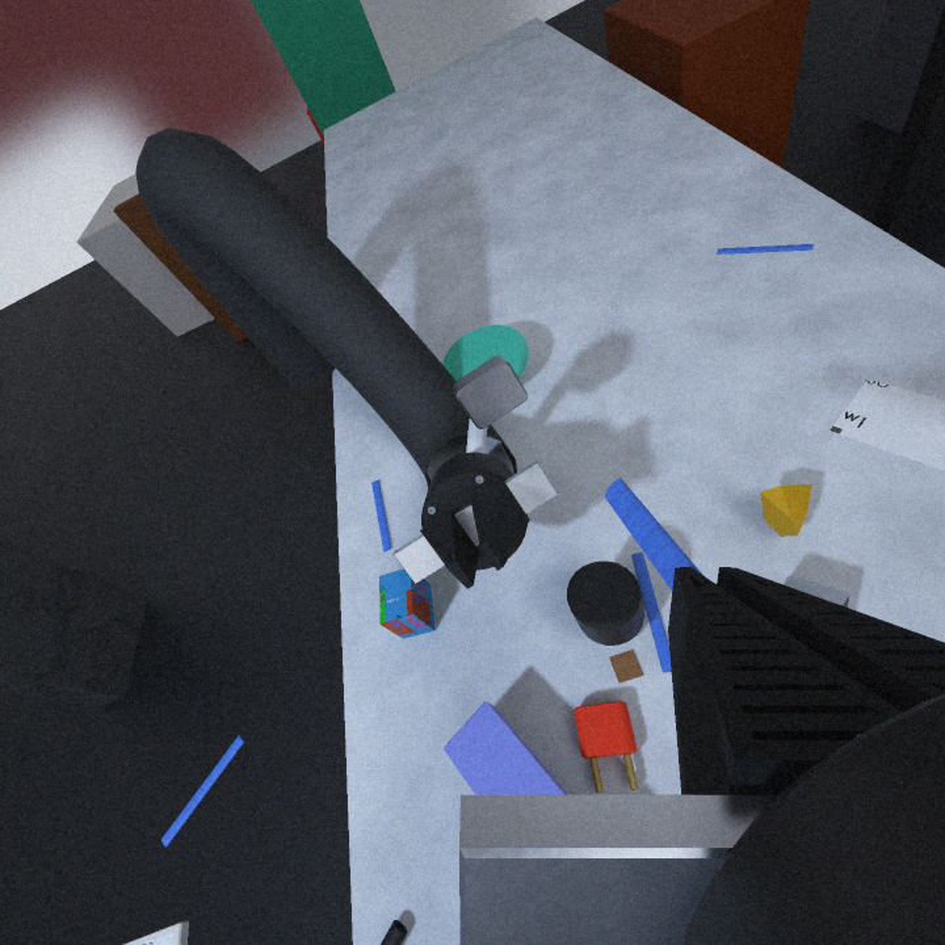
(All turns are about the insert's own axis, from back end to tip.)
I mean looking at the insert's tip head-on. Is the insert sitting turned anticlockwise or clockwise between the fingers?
Anticlockwise

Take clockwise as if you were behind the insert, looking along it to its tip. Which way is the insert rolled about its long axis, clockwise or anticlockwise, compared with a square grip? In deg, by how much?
Clockwise, 32 degrees

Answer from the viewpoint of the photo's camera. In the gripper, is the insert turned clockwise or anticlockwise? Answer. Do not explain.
Clockwise

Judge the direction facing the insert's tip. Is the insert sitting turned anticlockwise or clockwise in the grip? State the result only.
Anticlockwise
